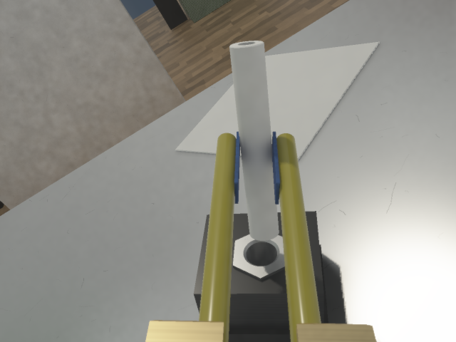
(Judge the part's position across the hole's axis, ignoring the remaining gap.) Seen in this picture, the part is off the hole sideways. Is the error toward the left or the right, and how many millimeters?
Toward the right, 2 mm
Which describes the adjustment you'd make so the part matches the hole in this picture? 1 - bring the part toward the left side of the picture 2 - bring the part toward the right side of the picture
1
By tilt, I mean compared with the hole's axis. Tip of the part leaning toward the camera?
Yes
